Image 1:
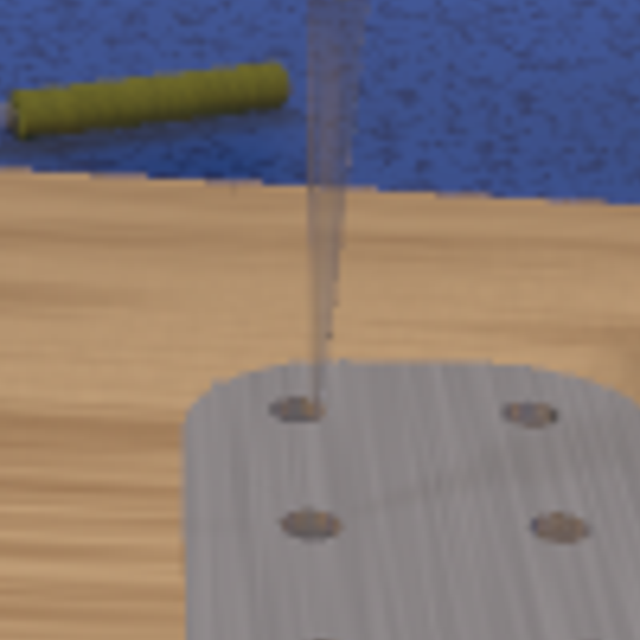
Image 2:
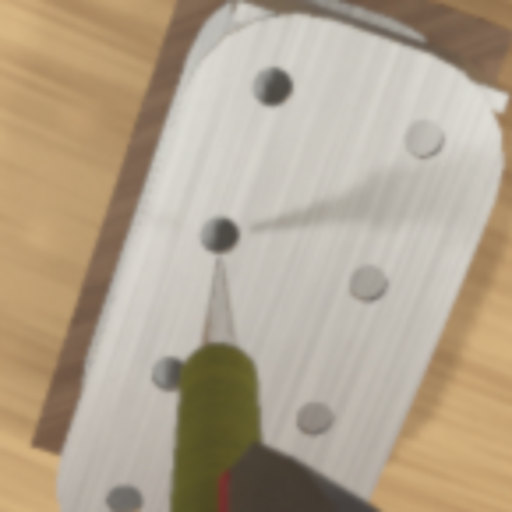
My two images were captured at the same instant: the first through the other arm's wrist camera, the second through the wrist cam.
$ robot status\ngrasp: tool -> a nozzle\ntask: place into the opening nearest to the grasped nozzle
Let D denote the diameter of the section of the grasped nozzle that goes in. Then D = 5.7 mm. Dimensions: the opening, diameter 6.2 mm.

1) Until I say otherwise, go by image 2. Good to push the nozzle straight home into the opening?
Yes. It's lined up and straight, so push it straight in.
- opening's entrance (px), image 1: (310, 525)
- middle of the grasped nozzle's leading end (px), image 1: (316, 420)
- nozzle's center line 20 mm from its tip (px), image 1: (325, 229)
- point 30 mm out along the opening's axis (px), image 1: (325, 244)
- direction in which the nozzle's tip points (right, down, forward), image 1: [-0.06, 0.87, 0.48]
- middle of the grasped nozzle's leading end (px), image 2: (219, 258)
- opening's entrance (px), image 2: (219, 235)
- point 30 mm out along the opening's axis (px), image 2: (219, 300)
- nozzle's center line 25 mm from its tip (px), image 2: (219, 318)
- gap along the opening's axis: 12 mm
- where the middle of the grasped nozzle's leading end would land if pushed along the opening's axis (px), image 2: (219, 235)
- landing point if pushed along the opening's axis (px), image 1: (310, 525)
